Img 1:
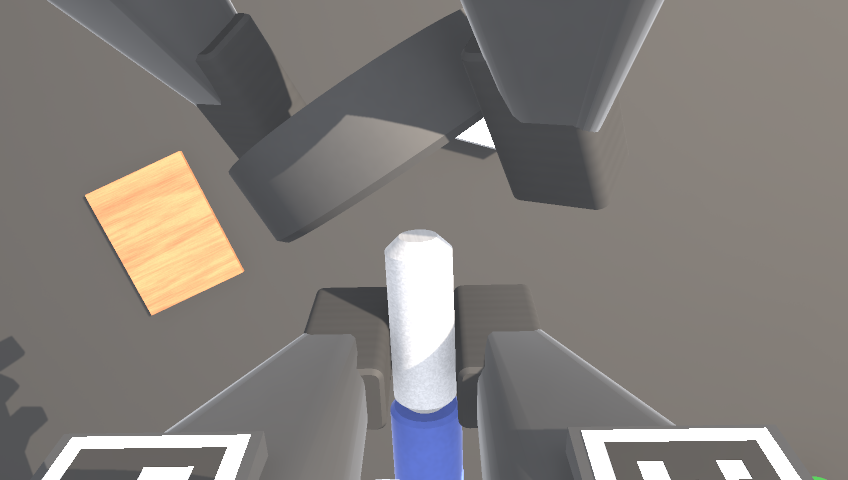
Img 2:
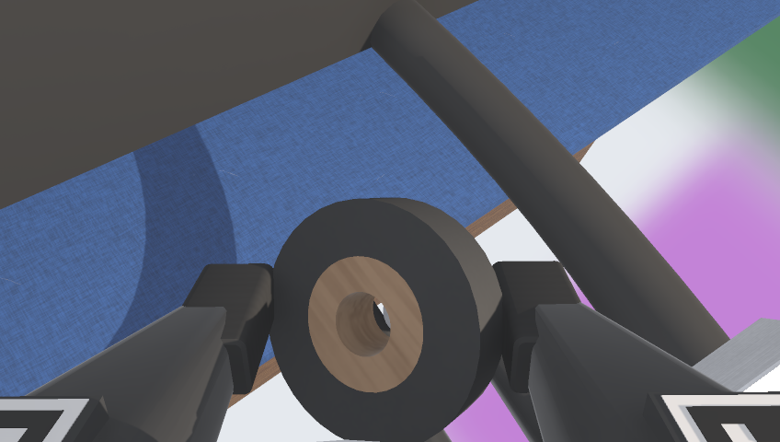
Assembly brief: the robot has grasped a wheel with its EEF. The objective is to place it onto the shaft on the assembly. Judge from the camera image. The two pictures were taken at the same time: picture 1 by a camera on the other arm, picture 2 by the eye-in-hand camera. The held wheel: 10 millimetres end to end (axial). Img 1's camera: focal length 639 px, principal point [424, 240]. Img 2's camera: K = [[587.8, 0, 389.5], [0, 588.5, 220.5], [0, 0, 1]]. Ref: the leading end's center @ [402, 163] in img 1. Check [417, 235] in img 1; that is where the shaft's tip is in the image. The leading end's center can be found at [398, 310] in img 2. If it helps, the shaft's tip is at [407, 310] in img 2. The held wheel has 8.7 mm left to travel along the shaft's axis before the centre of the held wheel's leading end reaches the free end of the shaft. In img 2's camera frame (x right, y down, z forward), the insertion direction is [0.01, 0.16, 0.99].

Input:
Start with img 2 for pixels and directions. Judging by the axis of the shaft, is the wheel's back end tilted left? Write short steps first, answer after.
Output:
Leading end at [398, 310]
10 mm back along its center line: [361, 324]
If it were straight, that would be at [398, 310]
The difference has a component of 36.7 px left
At about 7.46 px/mm, that's 36.7 / 7.46 = 4.9 mm
Its back end leans asin(4.9 / 10) = 29° that way, so its leading end points right
Final answer: Yes

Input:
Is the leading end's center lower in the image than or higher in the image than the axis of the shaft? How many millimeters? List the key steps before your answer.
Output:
Leading end at [398, 310], shaft at [407, 310]
Gap along the axis ≈ 8.7 mm
Pushed straight on, it lands at [398, 311]
Its miss has a component of 0.6 px toward the bottom of the picture
Scale that way ≈ 6.16 px/mm
Offset = 0.6 / 6.16 = 0.1 mm
Final answer: Lower, 0.1 mm

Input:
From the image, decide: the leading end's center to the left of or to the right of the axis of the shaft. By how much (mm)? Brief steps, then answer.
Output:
Leading end at [398, 310], shaft at [407, 310]
Gap along the axis ≈ 8.7 mm
Pushed straight on, it lands at [398, 311]
Its miss has a component of 9.7 px left
Scale that way ≈ 6.09 px/mm
Offset = 9.7 / 6.09 = 1.6 mm
Final answer: Left, 1.6 mm

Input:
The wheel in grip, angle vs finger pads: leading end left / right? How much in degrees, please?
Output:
Right, 30 degrees

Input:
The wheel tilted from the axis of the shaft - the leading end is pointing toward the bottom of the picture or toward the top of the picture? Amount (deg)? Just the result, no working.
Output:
Up, 11 degrees

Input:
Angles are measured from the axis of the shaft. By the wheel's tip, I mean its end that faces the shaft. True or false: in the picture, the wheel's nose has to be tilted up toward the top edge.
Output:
False
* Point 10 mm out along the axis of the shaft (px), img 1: [413, 153]
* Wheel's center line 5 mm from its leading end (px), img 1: [379, 127]
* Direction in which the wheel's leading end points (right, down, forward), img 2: [0.50, -0.06, 0.86]
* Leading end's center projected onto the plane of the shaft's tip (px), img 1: [406, 233]
